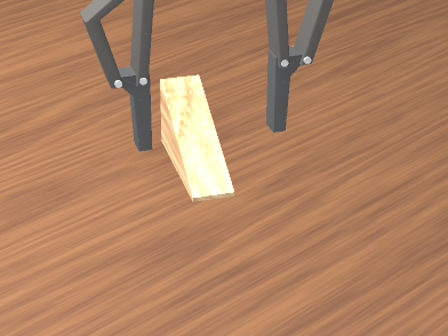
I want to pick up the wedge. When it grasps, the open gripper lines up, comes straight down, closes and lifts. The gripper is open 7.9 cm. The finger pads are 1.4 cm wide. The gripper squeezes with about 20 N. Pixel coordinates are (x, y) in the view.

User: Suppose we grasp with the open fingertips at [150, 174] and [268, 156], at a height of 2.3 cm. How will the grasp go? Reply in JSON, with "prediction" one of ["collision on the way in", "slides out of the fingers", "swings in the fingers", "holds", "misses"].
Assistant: {"prediction": "misses"}
